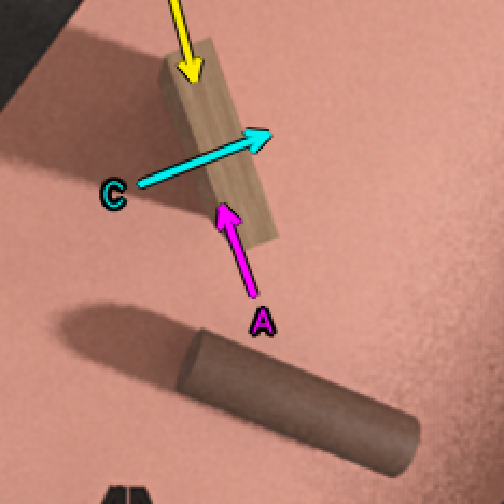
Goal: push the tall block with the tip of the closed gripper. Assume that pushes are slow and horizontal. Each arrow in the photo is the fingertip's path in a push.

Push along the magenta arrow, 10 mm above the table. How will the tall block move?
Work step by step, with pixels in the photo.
The push goes from (253, 294) to (222, 208).
In the photo, it goes mostly up.
The center of mass is at (208, 146). Projected to the push's height, it's at (199, 144).
The push's line passes through the center of mass.
Pushing up, through the center of mass, slides it with almost no turn.
Answer: It slides along with almost no turn.
